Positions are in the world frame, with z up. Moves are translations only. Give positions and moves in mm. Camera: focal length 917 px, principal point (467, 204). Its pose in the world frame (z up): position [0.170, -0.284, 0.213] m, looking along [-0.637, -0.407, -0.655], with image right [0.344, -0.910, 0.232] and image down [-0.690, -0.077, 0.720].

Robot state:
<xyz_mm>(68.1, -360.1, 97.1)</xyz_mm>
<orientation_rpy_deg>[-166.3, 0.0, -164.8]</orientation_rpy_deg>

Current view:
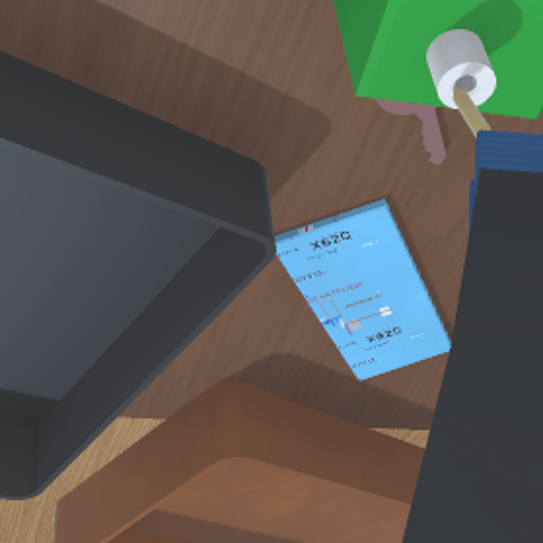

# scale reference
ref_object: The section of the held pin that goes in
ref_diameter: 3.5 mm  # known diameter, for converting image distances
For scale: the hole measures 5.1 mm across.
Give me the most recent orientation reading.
[-166.3, 0.0, -164.8]

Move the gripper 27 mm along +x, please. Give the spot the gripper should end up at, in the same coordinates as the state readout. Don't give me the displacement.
(95.1, -360.1, 97.1)

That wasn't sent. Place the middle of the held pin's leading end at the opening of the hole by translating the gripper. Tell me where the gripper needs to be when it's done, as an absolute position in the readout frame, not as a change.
(68.9, -362.9, 96.9)
